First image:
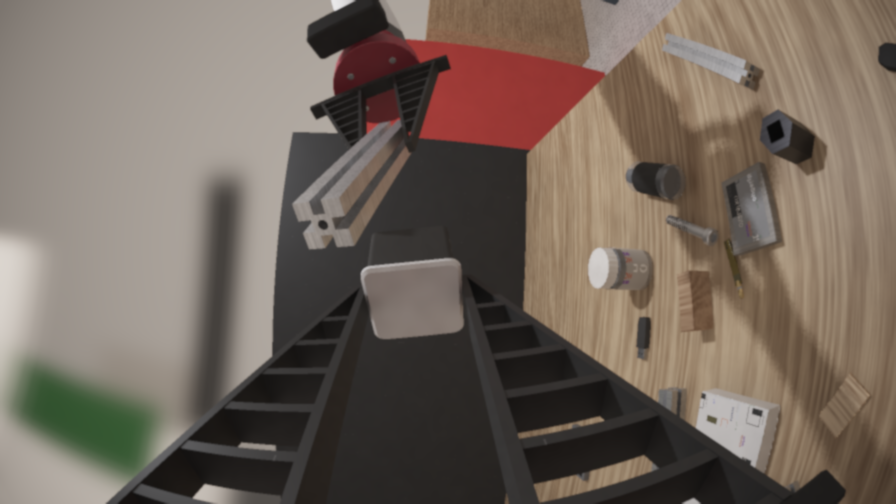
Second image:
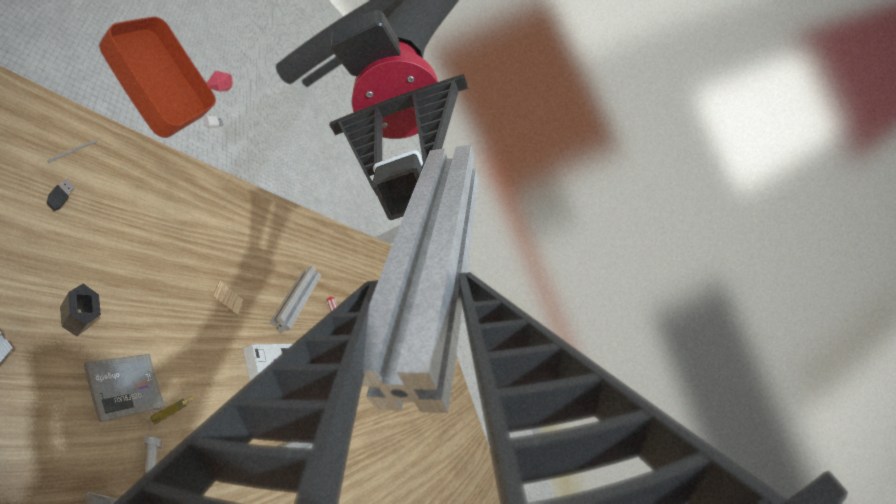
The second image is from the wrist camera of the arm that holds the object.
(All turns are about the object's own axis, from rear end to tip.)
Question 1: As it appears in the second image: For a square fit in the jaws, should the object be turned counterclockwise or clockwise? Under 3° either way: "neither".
Clockwise
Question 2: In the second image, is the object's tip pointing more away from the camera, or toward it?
Away
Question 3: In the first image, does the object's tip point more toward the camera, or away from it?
Toward
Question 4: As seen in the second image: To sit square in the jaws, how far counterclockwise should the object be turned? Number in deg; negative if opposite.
-9.0
